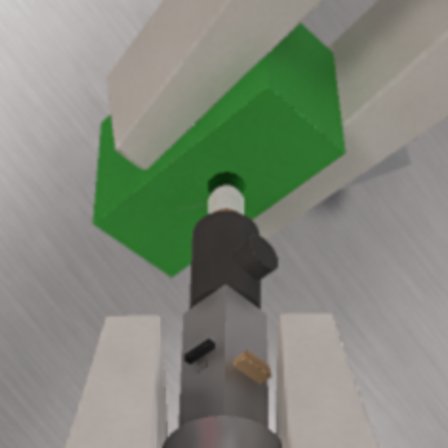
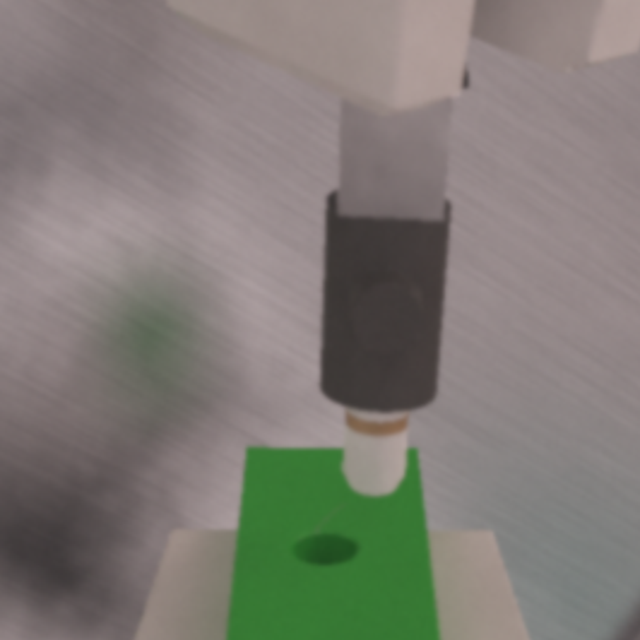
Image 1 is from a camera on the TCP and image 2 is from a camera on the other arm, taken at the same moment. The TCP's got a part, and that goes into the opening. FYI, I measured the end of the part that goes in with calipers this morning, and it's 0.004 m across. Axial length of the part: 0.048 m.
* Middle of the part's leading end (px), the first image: (226, 196)
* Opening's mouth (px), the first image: (226, 187)
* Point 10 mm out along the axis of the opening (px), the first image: (227, 245)
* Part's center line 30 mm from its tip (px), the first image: (224, 396)
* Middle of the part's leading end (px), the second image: (373, 484)
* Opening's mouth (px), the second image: (325, 547)
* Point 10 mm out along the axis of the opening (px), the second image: (324, 415)
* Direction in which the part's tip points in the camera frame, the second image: [-0.07, 0.86, 0.51]
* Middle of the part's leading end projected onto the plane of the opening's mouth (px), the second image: (371, 569)
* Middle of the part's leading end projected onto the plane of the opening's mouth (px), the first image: (225, 159)

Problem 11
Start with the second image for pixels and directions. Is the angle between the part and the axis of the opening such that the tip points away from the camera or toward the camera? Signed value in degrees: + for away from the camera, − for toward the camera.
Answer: 0

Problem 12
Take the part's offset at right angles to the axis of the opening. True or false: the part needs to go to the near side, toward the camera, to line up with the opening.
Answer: False

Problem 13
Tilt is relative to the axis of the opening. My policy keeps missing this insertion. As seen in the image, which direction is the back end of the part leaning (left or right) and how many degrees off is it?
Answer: Right, 2 degrees

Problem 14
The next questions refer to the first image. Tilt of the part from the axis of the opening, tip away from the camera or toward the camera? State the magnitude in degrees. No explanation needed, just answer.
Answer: Away, 2°
